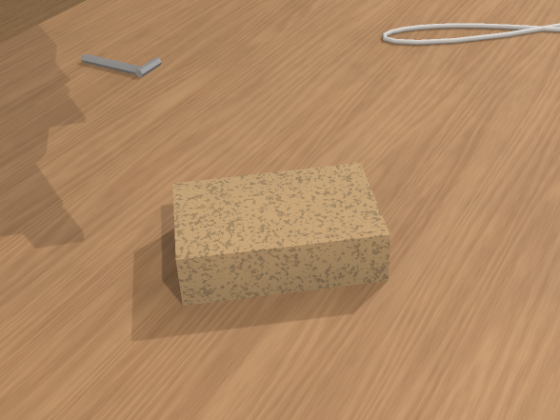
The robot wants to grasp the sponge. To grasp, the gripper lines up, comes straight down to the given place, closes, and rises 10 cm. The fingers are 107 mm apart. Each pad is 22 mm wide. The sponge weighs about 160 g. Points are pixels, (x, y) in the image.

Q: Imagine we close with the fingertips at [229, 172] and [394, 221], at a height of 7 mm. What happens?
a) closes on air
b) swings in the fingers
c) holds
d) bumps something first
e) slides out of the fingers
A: e
